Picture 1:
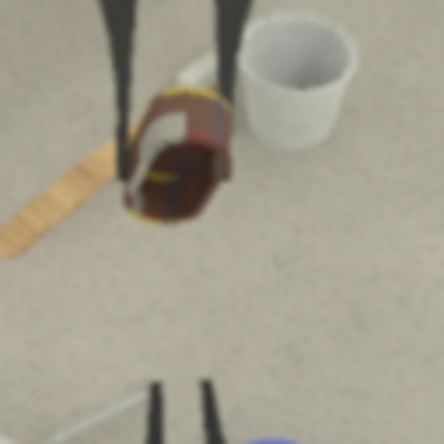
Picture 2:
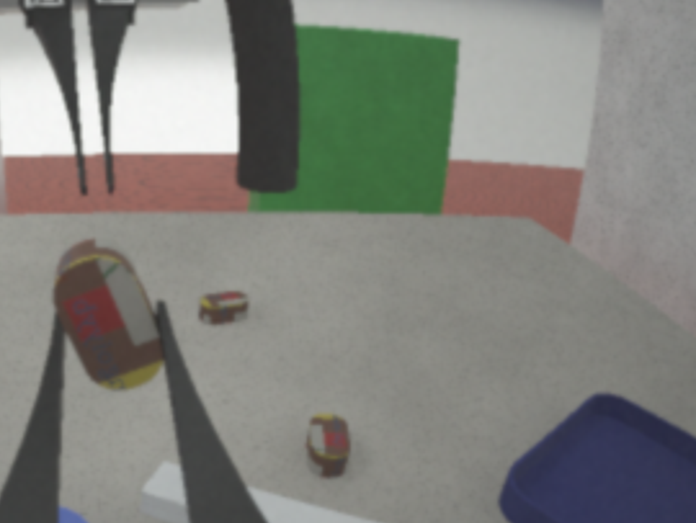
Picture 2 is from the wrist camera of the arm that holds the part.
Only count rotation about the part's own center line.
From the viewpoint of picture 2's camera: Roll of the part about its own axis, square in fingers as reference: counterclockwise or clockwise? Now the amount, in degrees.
Counterclockwise, 19 degrees
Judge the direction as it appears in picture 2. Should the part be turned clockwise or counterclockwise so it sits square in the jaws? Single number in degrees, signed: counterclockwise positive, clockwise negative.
-19
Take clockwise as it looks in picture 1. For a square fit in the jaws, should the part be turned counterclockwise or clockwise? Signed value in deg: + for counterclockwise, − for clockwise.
19
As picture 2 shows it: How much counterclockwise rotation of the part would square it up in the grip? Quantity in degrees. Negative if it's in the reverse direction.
-19
